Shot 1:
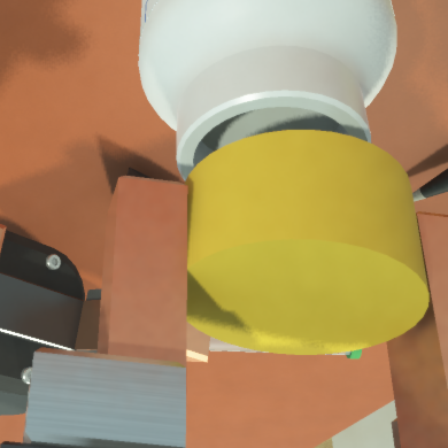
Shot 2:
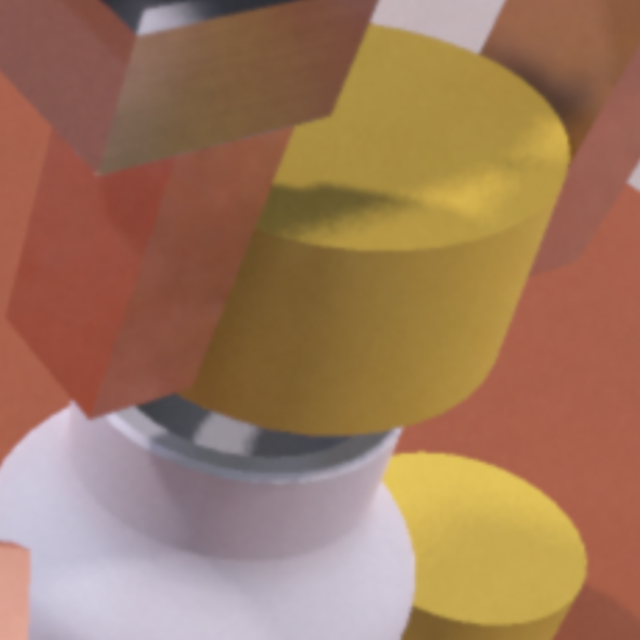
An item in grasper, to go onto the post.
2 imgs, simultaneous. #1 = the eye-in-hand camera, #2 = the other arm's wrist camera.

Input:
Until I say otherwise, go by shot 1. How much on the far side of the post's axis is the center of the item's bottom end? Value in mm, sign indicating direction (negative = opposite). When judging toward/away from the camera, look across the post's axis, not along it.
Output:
3.2

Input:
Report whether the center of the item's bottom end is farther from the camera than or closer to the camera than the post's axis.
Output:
Farther

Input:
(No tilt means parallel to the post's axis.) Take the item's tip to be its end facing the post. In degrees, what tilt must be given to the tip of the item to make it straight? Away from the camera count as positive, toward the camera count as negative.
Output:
-2°

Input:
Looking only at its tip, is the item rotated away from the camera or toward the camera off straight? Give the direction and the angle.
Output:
Away from the camera, 2°

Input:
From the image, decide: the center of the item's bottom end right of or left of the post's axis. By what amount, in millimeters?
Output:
2.8 mm right

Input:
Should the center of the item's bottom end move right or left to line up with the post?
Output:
Left

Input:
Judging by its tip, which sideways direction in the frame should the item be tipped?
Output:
Left

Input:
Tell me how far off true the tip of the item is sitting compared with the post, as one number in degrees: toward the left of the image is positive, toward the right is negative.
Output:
-3°
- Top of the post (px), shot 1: [270, 160]
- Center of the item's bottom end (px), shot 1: [290, 202]
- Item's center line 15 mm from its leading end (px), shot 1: [292, 272]
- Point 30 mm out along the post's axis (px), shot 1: [283, 302]
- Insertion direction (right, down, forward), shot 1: [0.09, -0.82, 0.56]
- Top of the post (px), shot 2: [243, 368]
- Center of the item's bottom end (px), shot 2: [299, 308]
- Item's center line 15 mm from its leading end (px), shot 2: [330, 183]
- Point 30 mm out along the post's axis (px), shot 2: [314, 113]
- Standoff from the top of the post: 7.8 mm
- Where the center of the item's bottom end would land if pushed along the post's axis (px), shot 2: [281, 368]
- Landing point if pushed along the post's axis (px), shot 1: [287, 169]
